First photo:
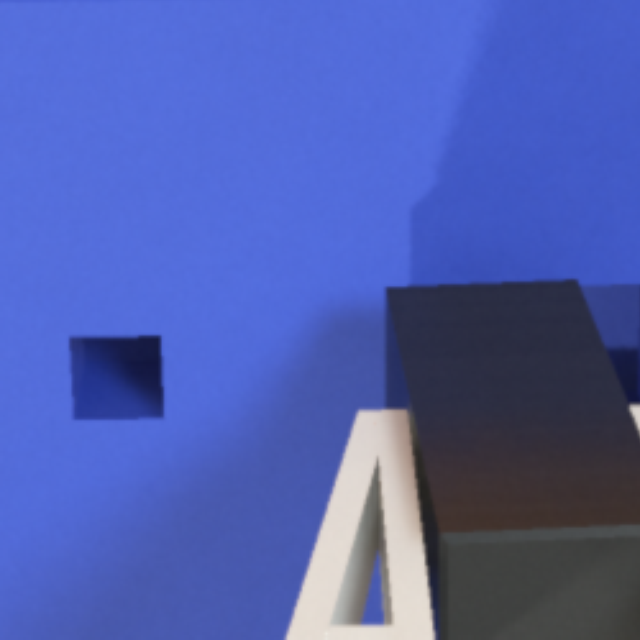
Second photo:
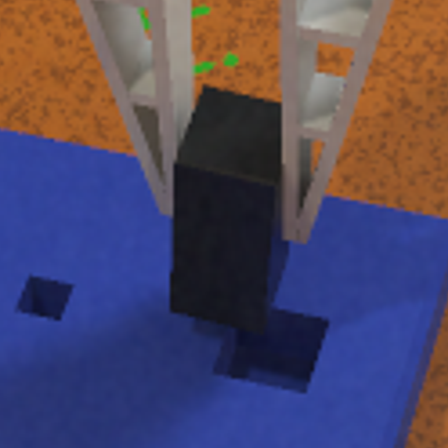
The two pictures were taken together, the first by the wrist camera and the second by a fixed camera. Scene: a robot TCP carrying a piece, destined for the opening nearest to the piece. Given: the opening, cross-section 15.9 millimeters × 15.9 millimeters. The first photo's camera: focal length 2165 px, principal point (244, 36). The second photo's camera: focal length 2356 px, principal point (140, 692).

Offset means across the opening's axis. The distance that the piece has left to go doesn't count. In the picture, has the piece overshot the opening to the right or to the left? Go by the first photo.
It has overshot to the left.
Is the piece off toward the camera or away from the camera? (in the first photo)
toward the camera
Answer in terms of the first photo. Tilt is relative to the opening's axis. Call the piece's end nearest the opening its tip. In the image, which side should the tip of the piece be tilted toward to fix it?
Right
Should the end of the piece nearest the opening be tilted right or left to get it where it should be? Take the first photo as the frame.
right
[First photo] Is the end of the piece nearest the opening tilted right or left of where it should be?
left
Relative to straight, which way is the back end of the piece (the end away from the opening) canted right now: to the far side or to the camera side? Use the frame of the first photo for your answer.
Far side
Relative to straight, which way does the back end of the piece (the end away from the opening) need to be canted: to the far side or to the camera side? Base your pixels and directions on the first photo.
Camera side
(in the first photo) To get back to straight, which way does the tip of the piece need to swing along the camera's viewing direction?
Away from the camera
